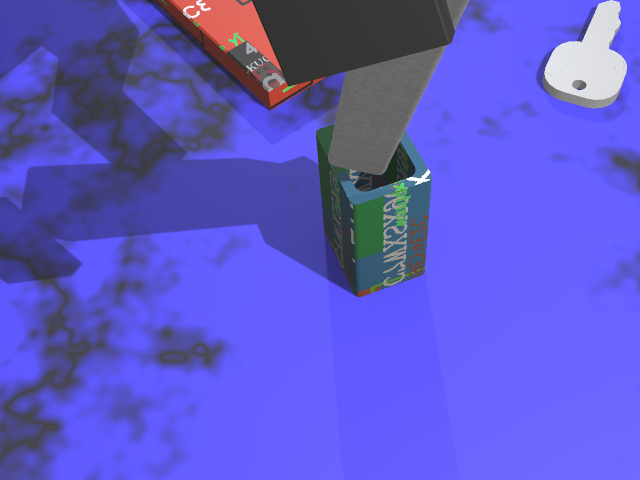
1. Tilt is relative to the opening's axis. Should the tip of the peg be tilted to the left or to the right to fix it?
The tip should be tilted to the right.
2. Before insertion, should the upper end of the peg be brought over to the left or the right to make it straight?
left
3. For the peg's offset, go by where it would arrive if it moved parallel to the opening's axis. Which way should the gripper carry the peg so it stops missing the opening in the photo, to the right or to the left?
It should carry it to the right.
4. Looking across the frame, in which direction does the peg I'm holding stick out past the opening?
To the left.
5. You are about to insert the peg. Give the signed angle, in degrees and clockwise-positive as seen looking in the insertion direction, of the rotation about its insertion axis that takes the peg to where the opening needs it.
-32°
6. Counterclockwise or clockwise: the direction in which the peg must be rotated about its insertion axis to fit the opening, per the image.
counterclockwise
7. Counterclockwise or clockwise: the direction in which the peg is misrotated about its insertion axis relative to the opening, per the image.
clockwise
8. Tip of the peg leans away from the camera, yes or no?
Yes
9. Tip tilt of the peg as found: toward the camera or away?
As found, the tip is tilted 26° away from the camera.
